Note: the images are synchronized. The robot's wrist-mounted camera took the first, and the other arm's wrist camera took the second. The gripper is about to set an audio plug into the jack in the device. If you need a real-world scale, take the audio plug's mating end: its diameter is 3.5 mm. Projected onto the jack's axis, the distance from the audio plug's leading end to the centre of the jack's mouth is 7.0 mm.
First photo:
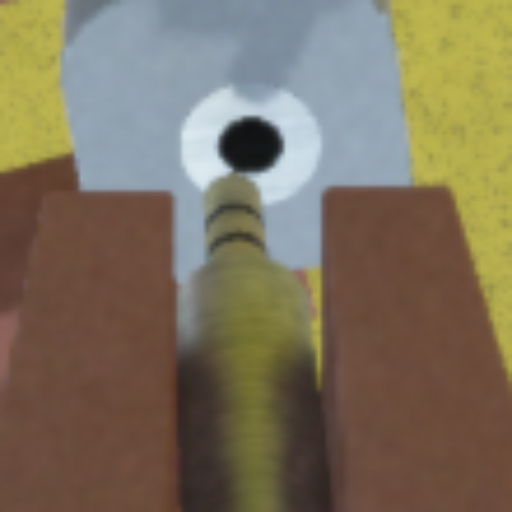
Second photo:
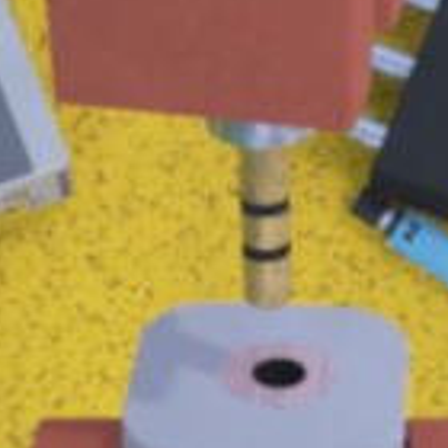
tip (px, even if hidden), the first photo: (231, 195)
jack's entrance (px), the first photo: (250, 145)
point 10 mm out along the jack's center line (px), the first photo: (254, 228)
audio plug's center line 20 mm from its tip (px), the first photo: (245, 370)
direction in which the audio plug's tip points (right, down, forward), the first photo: [-0.03, -0.51, 0.86]
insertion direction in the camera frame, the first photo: [-0.01, -0.54, 0.84]
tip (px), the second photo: (268, 301)
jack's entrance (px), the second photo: (279, 373)
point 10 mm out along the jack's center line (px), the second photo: (279, 257)
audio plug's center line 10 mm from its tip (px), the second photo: (263, 175)
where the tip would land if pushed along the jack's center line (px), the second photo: (268, 382)
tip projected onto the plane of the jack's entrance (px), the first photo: (229, 138)
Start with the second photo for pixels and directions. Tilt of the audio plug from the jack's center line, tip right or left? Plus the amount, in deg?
2° right
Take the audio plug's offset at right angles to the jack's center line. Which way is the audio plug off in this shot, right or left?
It's off to the left.
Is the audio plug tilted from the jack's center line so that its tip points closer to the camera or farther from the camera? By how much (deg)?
2° closer
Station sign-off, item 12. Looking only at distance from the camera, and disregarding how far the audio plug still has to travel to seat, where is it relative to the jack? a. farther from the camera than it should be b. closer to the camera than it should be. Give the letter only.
b
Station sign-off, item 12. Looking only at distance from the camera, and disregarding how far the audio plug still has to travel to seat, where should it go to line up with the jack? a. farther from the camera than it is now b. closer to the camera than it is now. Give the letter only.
a
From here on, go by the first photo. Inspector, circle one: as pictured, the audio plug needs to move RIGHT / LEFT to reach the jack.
Right
